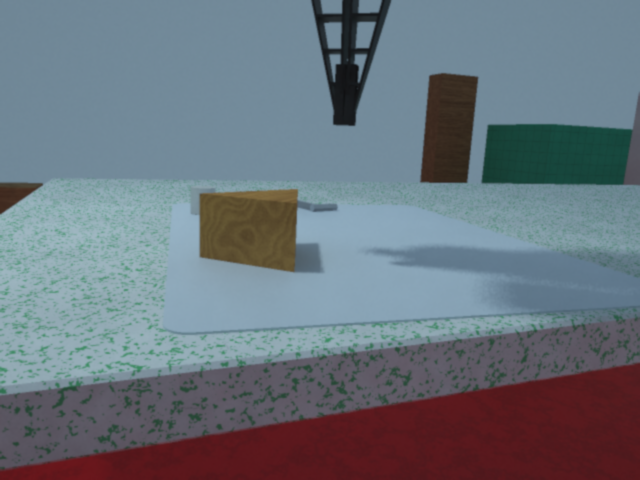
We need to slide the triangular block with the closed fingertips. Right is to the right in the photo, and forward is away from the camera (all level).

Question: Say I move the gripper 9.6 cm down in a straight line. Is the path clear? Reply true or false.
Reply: false
